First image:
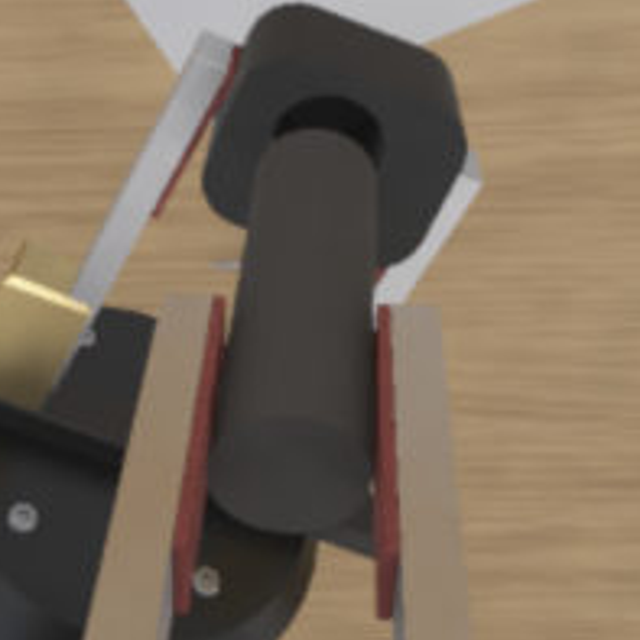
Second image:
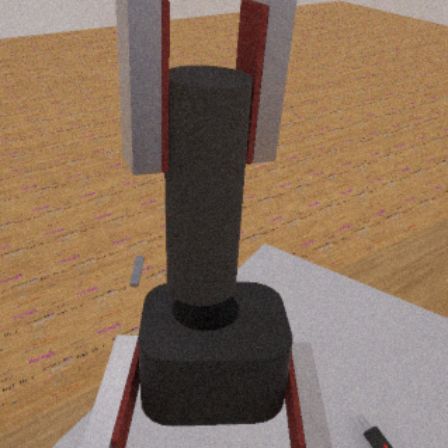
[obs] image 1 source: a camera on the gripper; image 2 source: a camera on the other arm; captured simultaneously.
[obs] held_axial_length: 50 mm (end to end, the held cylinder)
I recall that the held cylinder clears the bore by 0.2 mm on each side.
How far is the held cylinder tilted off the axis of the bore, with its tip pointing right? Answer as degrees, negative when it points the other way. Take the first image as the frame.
2

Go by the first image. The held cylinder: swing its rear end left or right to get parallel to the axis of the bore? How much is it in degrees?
2° right

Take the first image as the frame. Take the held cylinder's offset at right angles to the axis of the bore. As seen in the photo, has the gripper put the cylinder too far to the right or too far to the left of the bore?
It has put it too far to the left.

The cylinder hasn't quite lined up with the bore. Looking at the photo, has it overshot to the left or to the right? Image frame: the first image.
It has overshot to the left.

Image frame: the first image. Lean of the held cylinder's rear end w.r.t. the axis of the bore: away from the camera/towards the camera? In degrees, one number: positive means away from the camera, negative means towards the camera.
4

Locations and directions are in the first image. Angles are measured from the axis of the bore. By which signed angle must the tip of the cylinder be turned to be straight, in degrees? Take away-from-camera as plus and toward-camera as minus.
+4°
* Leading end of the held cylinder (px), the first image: [315, 178]
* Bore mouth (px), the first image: [327, 146]
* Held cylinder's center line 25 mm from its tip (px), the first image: [304, 300]
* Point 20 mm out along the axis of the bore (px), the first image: [326, 221]
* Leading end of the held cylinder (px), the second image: [201, 282]
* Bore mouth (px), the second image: [206, 308]
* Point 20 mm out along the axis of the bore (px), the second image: [208, 240]
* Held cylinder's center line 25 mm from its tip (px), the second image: [204, 193]
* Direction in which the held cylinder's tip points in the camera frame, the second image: [-0.07, 0.86, 0.51]
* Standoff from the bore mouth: 9 mm
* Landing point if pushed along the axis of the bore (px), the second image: [200, 311]
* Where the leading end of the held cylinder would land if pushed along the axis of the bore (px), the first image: [316, 148]

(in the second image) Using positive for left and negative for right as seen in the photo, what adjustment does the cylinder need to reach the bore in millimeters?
-1 mm

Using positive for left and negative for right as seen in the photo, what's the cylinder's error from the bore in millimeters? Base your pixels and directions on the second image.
+1 mm

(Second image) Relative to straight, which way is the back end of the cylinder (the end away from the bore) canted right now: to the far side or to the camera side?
Camera side

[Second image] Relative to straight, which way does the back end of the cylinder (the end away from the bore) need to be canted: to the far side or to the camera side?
Far side

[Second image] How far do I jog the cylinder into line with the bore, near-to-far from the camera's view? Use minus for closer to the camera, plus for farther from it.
+1 mm
